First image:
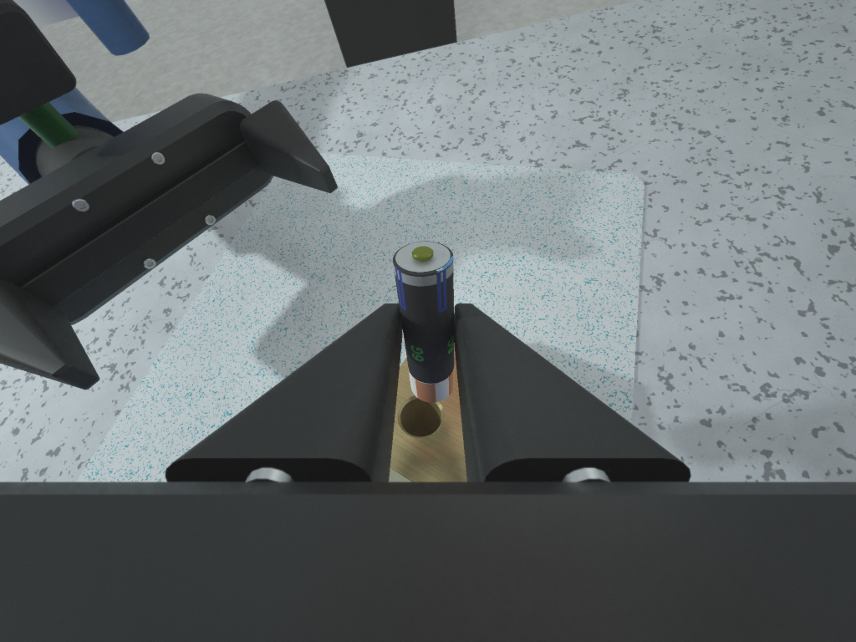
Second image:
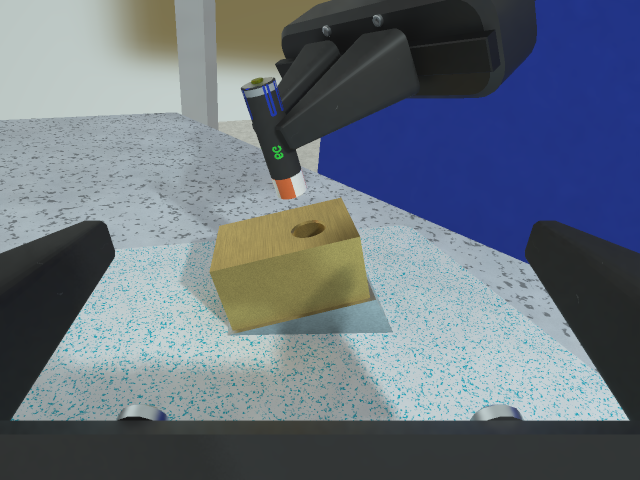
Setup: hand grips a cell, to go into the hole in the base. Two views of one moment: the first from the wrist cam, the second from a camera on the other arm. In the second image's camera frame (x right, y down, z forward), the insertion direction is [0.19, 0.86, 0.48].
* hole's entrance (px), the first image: [420, 415]
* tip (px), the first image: [432, 384]
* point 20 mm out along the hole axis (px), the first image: [419, 387]
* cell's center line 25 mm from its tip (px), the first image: [428, 331]
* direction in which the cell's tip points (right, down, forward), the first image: [0.05, 0.73, 0.68]
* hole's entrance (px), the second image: [308, 228]
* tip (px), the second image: [292, 192]
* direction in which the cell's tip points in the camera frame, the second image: [0.23, 0.80, 0.55]
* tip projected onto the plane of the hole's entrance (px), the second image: [300, 227]
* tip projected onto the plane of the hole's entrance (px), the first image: [432, 411]

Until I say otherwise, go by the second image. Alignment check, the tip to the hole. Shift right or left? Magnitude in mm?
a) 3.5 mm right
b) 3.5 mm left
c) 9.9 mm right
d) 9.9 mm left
a

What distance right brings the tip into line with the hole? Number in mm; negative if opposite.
3.5

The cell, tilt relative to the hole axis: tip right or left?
right

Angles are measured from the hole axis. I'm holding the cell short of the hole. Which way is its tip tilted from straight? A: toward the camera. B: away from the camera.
B

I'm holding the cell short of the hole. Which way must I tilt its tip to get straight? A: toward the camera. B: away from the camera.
A

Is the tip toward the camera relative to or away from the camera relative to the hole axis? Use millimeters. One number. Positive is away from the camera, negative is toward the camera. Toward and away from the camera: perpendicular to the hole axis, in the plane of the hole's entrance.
3.1

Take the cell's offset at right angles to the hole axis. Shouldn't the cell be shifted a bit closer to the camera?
Yes
